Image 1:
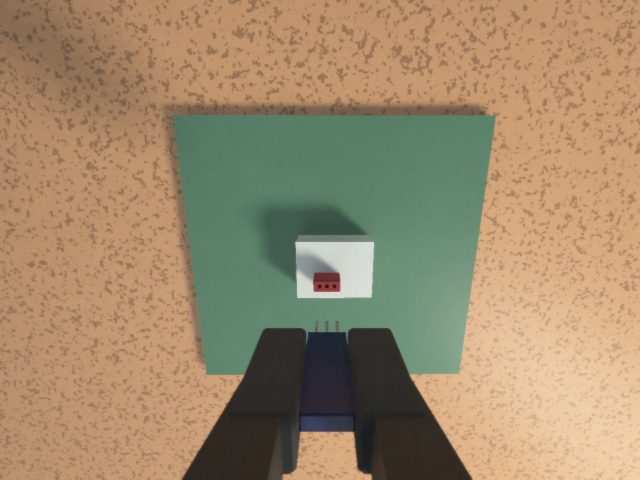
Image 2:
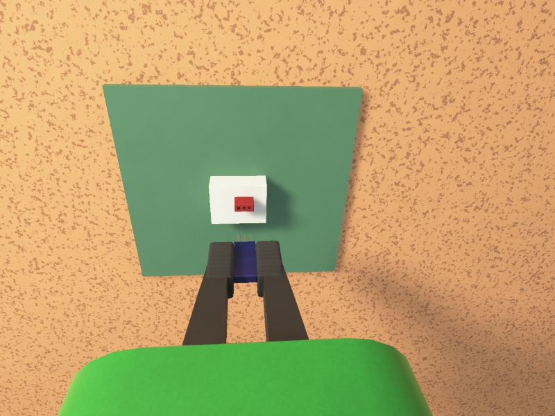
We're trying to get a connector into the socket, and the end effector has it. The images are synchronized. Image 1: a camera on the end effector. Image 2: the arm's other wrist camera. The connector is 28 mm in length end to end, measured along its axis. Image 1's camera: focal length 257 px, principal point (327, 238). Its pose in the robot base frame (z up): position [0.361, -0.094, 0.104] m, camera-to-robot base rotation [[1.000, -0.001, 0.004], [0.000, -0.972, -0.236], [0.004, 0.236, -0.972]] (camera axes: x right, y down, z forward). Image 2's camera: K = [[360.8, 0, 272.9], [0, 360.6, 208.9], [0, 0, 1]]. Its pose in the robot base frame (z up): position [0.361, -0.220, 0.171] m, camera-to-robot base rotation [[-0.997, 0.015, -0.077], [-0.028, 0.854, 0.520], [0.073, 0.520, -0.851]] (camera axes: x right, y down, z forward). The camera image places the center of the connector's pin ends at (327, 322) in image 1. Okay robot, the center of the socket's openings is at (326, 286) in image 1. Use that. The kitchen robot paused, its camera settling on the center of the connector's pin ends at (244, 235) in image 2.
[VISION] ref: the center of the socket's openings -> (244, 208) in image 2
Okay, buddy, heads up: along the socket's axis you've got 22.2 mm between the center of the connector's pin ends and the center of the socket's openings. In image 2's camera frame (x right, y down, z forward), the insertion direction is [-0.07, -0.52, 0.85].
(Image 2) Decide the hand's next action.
It's lined up and straight, so guide it straight in.
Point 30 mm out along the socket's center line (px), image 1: (327, 341)
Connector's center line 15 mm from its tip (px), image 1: (327, 364)
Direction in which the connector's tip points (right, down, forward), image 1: [0.00, -0.24, 0.97]
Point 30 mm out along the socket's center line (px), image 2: (244, 246)
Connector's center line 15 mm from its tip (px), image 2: (244, 257)
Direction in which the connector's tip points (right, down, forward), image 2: [-0.08, -0.52, 0.85]
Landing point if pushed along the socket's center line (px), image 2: (244, 208)
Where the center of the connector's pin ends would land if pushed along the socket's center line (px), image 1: (326, 286)
